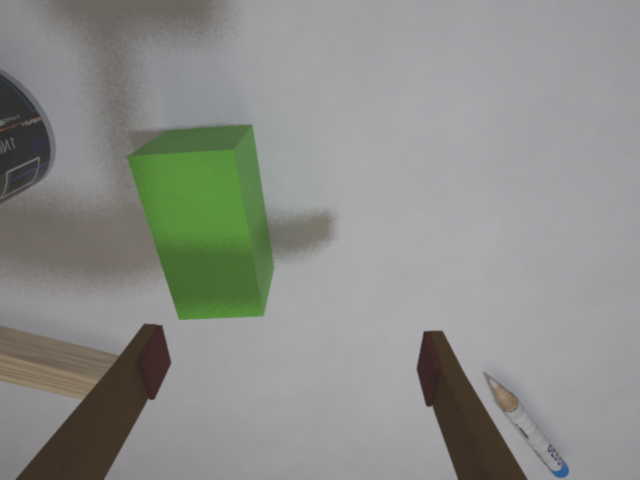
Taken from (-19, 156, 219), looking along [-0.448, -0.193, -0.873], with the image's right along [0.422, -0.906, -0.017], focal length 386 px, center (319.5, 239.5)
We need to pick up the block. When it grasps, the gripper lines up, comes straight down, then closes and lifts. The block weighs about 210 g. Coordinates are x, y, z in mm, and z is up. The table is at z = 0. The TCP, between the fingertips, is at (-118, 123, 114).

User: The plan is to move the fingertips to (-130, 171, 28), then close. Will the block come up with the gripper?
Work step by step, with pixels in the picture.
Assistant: Open fingertips: (132, 218) and (300, 222)
Their height above the table: 28 mm
Way in: clear.
The fingers overlap it by 21 mm from their tips.
Width at the pads: 49 mm
Once gripped, the pads press on it head-on.
Weight: about 210 g
Center of mass: (215, 223), 4 mm horizontally from the middle of where it's gripped
The pads can hold that.
Answer: Yes.

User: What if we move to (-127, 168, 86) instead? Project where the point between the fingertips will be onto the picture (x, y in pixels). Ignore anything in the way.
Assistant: (190, 278)

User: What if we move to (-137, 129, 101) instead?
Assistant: (263, 350)

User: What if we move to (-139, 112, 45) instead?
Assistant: (306, 288)

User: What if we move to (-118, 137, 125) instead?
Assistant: (251, 357)

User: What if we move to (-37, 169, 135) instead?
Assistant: (232, 89)

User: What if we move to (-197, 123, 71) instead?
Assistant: (243, 385)
